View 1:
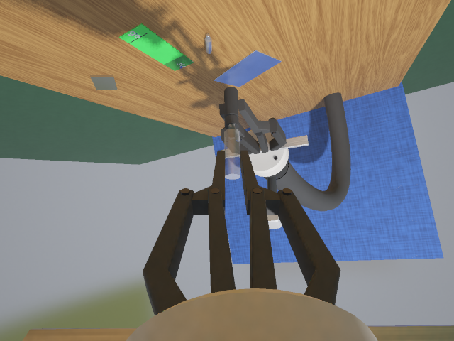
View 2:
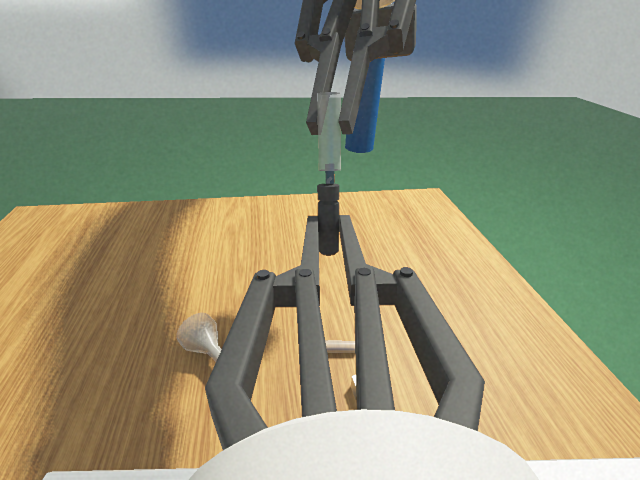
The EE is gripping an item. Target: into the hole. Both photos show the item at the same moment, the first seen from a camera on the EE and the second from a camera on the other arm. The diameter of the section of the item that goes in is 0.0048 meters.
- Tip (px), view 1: (231, 125)
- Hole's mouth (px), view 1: (231, 127)
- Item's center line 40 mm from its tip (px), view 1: (232, 173)
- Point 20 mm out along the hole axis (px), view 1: (232, 149)
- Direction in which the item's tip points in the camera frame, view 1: [0.00, -0.92, 0.38]
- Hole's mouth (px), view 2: (328, 184)
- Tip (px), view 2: (330, 183)
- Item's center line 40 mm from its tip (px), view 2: (328, 99)
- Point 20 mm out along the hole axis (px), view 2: (327, 143)
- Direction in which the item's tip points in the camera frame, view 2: [0.02, 0.96, 0.28]
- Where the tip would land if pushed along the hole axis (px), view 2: (330, 183)
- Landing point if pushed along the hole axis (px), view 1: (231, 124)

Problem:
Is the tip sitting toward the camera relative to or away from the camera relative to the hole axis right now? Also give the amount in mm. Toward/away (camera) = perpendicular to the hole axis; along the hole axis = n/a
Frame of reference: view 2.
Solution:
Away, 3 mm

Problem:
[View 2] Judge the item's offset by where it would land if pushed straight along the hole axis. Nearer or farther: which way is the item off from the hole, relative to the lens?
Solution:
Farther

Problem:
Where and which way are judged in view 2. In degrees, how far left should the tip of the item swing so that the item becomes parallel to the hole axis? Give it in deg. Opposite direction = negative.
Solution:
1
